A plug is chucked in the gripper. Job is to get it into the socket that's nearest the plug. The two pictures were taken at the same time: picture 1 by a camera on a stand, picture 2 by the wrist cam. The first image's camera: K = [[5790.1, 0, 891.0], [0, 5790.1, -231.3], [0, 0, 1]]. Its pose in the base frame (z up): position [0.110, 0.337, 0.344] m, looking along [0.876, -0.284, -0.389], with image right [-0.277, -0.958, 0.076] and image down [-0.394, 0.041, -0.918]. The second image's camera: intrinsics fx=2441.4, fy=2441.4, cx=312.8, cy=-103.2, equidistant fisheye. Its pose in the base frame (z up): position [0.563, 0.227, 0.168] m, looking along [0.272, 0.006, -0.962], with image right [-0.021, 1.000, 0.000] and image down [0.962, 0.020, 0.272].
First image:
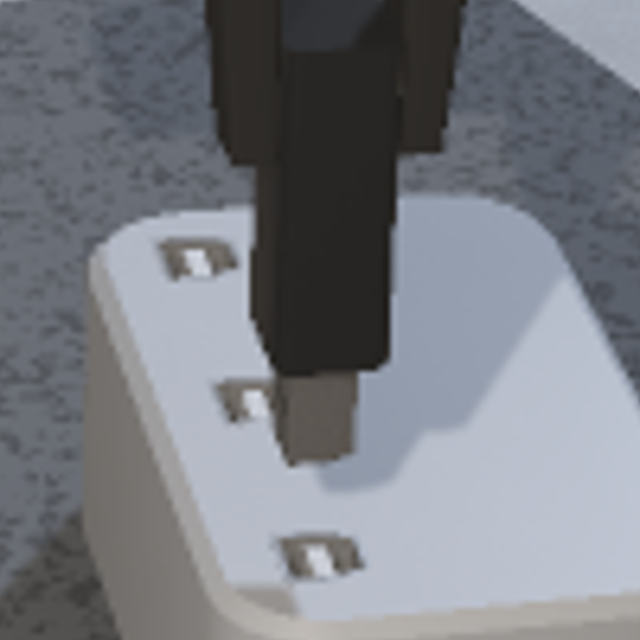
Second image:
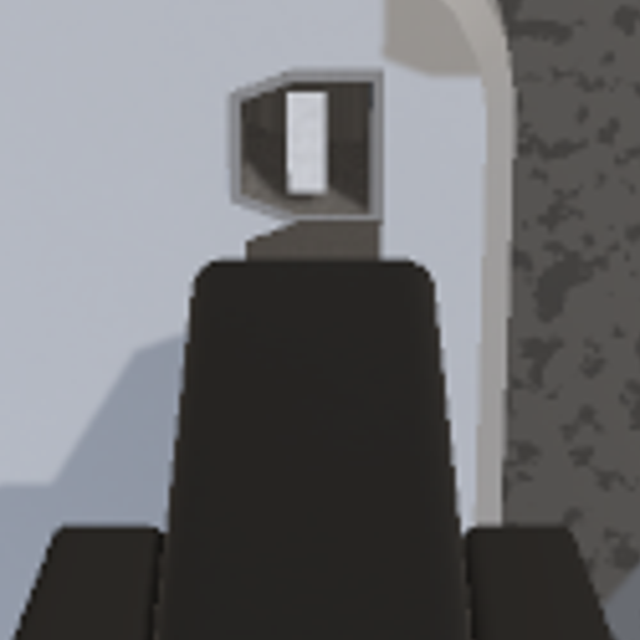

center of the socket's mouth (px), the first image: [321, 555]
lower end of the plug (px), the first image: [313, 445]
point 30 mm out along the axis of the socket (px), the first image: [332, 297]
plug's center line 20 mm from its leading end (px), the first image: [321, 272]
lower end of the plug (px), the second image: [313, 285]
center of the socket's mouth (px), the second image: [306, 148]
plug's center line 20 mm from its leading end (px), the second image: [313, 460]
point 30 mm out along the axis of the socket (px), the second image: [304, 381]
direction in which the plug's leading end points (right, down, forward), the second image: [0.00, -0.27, 0.96]
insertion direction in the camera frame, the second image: [0.00, -0.27, 0.96]
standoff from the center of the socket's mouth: 10.9 mm
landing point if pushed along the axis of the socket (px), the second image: [313, 208]
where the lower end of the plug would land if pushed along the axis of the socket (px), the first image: [309, 537]
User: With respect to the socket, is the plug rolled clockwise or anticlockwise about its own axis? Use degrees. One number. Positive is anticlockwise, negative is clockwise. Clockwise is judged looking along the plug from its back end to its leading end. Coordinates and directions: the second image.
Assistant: 0.0
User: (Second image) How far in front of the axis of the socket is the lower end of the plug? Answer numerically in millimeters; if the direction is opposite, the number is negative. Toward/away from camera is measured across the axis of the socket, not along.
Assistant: -3.8
